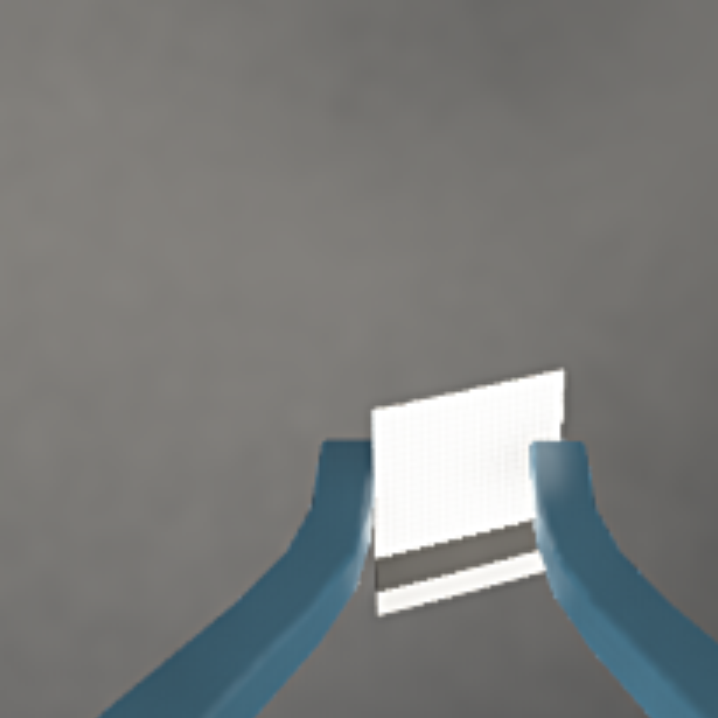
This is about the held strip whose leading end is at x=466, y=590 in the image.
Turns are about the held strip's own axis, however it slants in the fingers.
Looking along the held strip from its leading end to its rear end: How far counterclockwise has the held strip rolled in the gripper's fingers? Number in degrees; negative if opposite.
-24.5

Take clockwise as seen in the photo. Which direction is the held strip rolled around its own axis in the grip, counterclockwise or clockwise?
Counterclockwise

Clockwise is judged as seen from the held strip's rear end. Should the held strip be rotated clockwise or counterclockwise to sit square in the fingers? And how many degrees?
Clockwise, 24.5 degrees

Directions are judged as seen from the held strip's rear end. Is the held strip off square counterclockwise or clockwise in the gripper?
Counterclockwise

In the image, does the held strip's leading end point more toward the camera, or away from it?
Away
